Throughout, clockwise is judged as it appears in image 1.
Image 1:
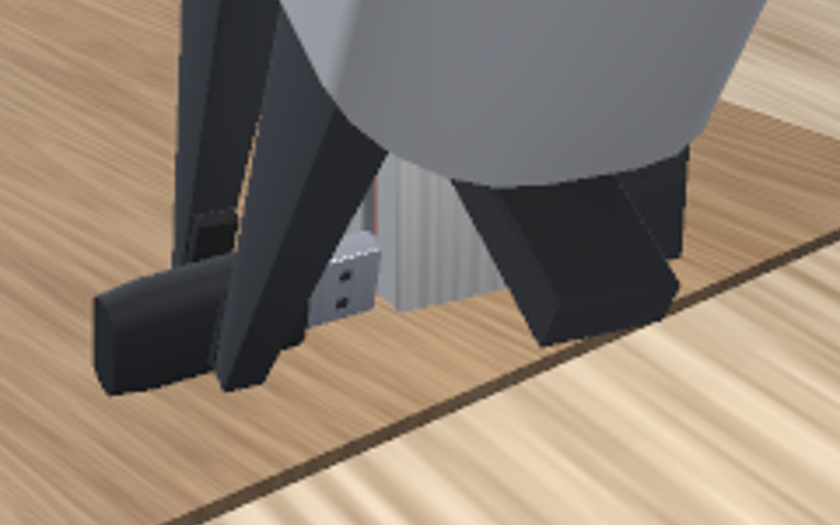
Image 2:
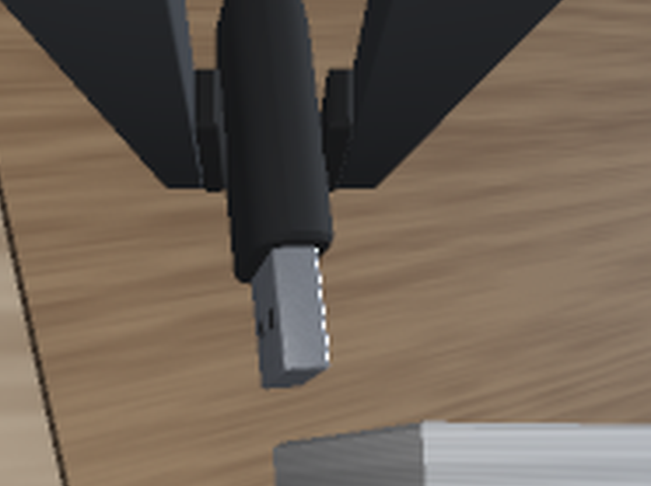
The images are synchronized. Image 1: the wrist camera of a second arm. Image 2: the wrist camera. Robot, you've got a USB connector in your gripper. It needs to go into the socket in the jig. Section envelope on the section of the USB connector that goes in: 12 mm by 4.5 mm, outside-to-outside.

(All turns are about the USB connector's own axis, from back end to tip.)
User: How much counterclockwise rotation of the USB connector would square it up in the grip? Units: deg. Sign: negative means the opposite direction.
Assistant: -10

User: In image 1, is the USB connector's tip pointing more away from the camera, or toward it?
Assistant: away
